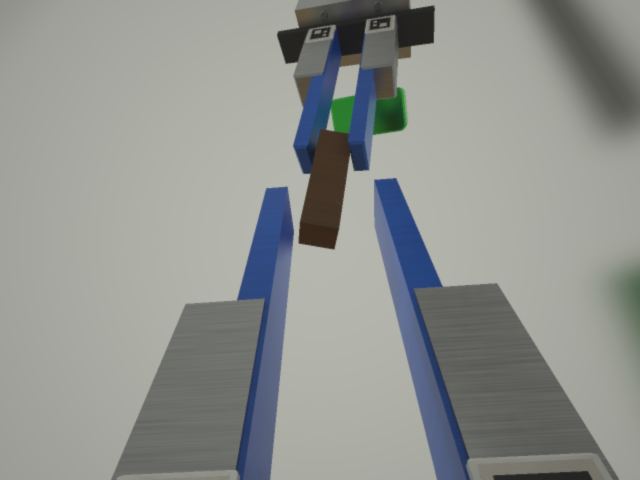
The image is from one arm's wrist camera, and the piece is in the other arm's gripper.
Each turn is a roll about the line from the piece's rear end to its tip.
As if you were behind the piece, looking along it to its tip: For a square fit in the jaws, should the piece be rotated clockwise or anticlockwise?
clockwise
